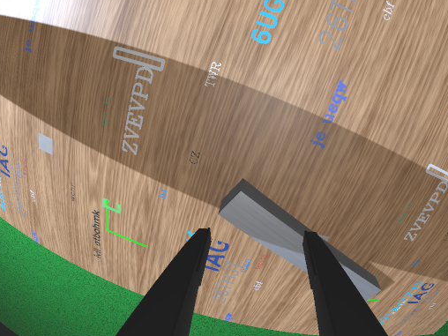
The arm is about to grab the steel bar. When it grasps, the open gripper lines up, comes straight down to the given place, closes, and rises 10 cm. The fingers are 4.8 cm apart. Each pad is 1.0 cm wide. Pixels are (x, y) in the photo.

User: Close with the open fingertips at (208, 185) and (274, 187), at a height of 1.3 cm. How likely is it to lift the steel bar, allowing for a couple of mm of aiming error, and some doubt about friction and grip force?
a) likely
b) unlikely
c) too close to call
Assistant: b
